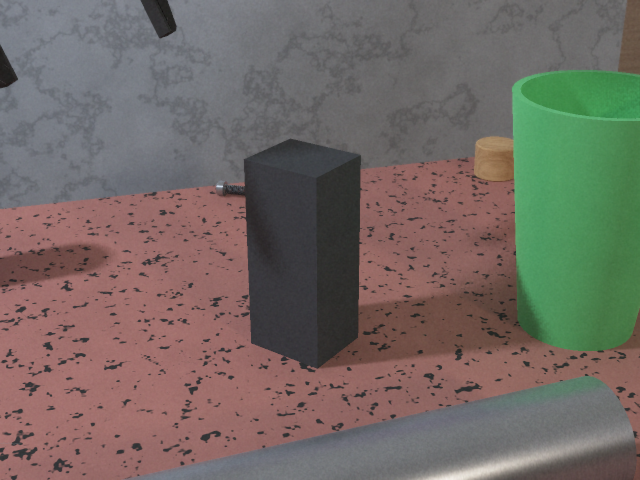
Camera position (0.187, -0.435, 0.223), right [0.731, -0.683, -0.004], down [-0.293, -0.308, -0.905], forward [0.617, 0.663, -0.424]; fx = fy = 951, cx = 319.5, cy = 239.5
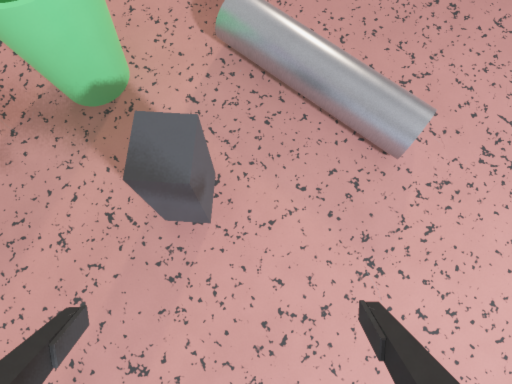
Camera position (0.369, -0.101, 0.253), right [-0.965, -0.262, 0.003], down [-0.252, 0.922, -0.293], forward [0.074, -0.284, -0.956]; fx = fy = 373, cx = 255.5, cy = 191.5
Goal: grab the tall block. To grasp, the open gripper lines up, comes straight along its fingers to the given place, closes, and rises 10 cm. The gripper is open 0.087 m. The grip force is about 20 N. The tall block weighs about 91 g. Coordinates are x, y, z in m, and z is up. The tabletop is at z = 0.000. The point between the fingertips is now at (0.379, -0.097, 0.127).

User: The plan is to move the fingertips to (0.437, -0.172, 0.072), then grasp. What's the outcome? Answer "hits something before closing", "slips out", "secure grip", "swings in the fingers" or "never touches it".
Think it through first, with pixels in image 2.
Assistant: Open fingertips: (85, 137) and (248, 135)
Their height above the table: 0.072 m
Way in: clear.
The fingers overlap it by 0.020 m from their tips.
Width at the pads: 0.032 m
Once gripped, the pads press on it head-on.
Weight: about 91 g
Center of mass: (178, 176)
The pads can hold that.
Answer: secure grip

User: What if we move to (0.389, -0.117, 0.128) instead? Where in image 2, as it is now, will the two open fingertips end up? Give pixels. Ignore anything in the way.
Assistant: (82, 244) and (340, 240)

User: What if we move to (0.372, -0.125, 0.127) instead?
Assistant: (138, 236) and (392, 231)

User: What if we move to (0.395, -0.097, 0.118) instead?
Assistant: (54, 300) and (304, 296)

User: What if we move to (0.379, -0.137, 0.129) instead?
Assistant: (131, 197) and (381, 193)

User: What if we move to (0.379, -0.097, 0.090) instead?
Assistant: (127, 311) and (335, 307)

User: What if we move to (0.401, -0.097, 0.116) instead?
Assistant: (42, 296) and (286, 291)

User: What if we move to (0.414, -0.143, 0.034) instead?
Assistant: (129, 216) and (273, 214)
